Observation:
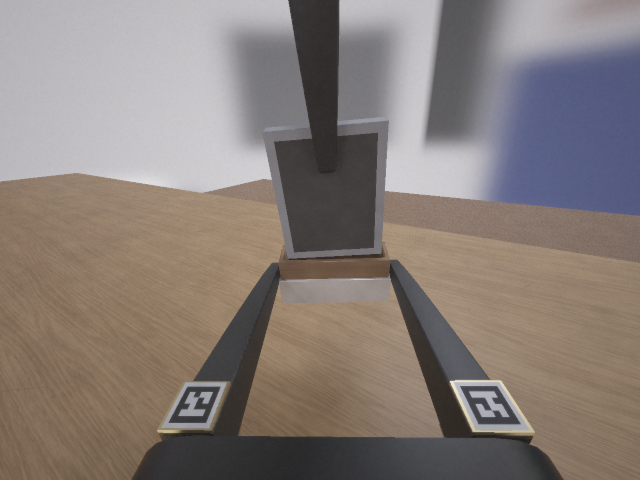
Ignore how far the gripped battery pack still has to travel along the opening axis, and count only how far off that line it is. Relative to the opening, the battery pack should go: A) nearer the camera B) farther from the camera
B

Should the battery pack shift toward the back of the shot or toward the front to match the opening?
Toward the back

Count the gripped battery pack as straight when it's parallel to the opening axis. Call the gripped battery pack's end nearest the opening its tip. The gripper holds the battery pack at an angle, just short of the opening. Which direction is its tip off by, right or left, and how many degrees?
Right, 2 degrees

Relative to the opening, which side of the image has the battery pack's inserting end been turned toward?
Right
